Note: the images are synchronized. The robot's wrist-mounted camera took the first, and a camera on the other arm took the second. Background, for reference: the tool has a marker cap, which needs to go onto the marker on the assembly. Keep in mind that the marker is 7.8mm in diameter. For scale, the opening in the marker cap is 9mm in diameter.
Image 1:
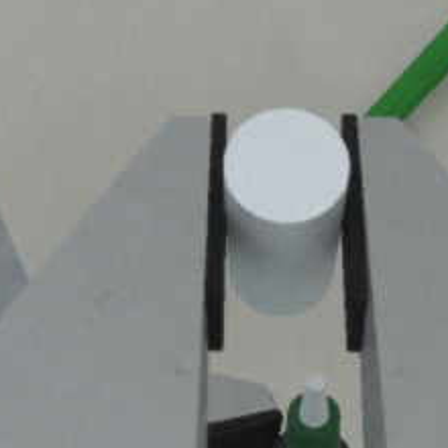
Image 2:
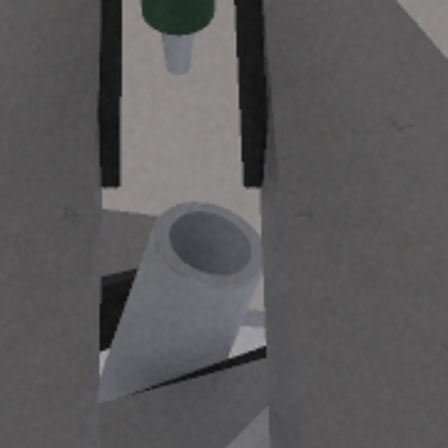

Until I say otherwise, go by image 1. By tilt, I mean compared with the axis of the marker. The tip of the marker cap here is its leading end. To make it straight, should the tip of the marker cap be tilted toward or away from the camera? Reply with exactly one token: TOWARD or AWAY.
TOWARD

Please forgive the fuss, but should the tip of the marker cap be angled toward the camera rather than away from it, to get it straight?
Yes

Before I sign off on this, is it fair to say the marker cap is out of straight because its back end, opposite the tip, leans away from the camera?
No

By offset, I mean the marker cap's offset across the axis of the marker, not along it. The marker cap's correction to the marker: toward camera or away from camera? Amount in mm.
Toward camera, 2 mm.

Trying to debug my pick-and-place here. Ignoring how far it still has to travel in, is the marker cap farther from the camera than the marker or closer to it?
Farther

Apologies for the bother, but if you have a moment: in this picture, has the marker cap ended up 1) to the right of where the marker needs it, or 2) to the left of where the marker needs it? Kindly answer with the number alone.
2
